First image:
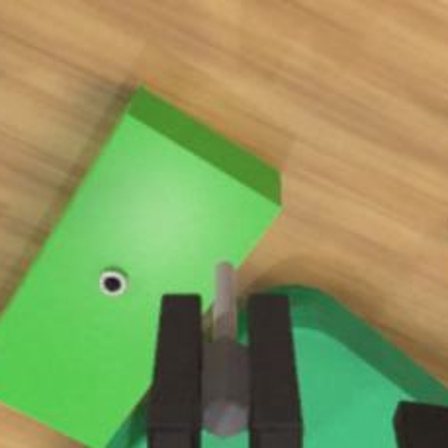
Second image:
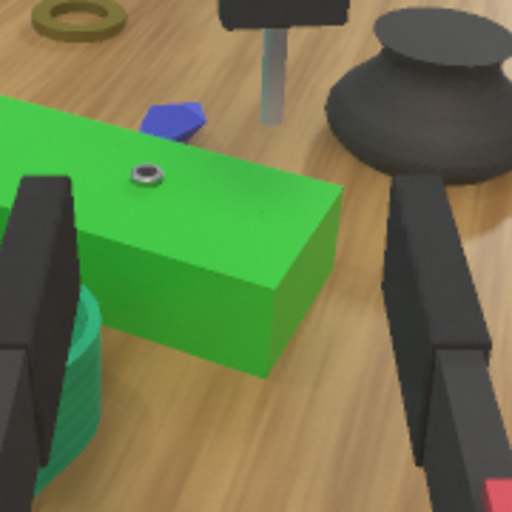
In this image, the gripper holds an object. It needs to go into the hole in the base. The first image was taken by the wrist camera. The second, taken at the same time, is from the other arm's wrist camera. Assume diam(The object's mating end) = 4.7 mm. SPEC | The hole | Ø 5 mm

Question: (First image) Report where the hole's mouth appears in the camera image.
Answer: [112, 284]

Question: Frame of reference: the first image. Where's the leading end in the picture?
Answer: [224, 269]

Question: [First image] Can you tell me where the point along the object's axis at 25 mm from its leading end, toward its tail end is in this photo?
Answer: [224, 333]

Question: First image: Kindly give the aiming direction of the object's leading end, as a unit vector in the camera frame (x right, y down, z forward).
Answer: [0.00, -0.52, 0.85]

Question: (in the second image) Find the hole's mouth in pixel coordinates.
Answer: [147, 171]

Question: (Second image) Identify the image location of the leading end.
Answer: [271, 119]

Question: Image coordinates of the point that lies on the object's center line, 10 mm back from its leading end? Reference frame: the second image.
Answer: [273, 76]

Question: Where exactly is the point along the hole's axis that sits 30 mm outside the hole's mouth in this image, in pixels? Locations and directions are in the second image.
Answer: [149, 56]

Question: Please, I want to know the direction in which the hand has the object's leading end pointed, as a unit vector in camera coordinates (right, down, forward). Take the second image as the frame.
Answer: [-0.02, 0.84, 0.55]

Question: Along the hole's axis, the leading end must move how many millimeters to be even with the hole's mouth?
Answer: 30.4 mm

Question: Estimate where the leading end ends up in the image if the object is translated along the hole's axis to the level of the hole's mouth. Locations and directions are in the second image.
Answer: [260, 243]

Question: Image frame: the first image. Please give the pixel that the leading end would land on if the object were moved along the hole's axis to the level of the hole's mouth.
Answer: [230, 213]

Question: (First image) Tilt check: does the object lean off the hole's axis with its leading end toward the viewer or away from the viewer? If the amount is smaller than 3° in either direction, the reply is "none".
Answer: none

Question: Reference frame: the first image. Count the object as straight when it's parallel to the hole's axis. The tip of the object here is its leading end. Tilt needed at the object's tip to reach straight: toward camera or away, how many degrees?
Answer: Away, 1.8°

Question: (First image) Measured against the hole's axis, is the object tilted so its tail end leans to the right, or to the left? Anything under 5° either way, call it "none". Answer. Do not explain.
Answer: none

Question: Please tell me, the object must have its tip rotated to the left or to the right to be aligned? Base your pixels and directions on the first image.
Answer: To the right.

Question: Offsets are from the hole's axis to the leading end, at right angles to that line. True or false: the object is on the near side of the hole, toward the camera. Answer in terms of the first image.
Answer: True

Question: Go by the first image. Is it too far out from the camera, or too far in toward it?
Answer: Too far in toward the camera, 27.8 mm.

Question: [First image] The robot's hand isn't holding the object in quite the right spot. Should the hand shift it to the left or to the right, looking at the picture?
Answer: It should shift it to the left.

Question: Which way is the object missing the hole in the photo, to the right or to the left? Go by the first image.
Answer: It's missing it to the right.
